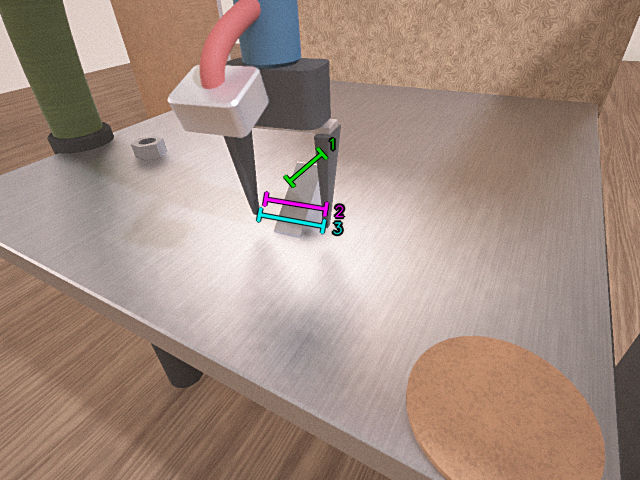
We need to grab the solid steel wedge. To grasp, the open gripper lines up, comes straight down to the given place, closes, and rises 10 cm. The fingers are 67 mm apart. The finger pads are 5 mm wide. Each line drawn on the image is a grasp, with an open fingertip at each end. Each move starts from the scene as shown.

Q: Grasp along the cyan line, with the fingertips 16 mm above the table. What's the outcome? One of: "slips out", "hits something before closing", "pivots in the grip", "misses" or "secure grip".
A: misses

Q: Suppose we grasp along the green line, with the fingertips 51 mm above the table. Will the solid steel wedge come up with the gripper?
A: No
